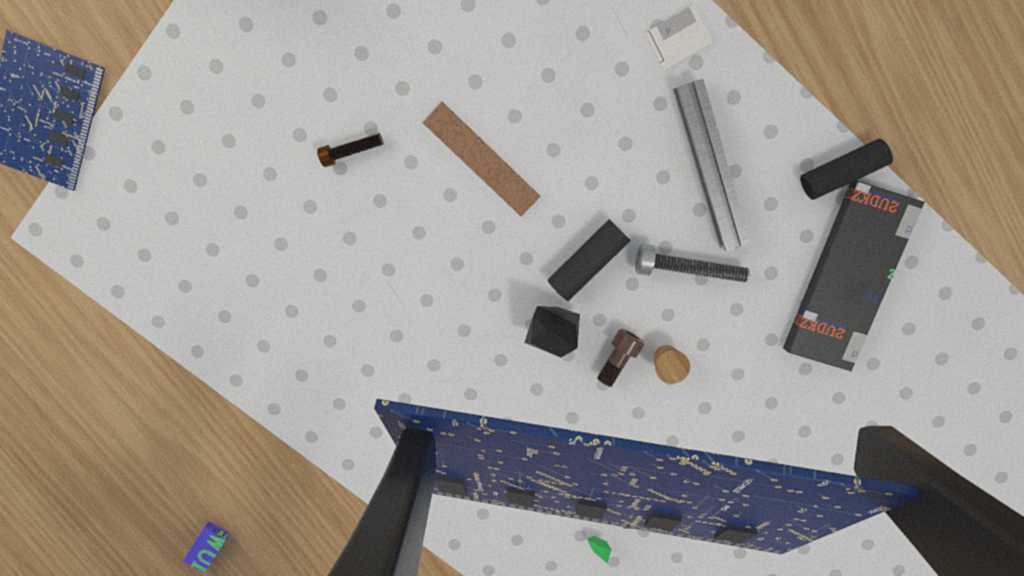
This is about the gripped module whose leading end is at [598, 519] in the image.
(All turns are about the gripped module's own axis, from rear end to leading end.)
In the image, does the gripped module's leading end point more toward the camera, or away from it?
away
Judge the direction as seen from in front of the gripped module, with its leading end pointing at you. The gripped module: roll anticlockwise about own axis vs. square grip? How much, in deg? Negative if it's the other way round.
10
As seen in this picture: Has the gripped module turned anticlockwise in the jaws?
no
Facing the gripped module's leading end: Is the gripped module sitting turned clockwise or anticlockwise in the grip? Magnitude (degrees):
anticlockwise, 10°
